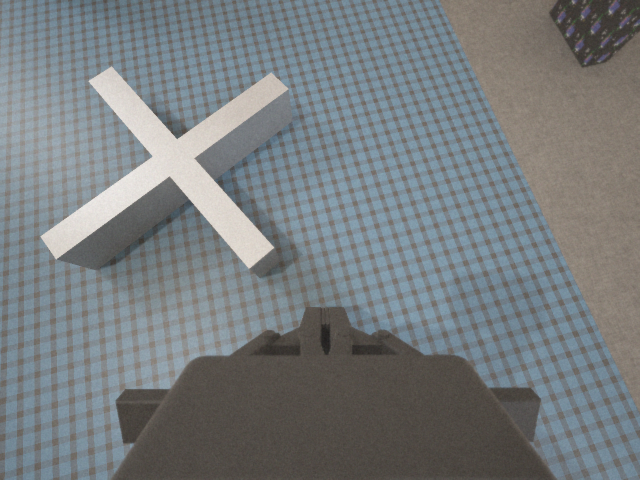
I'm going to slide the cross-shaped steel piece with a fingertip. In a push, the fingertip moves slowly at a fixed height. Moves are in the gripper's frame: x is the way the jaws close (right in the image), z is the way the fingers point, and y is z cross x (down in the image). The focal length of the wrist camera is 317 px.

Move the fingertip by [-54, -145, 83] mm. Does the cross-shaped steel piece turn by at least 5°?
Yes.

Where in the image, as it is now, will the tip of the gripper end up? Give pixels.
[236, 48]
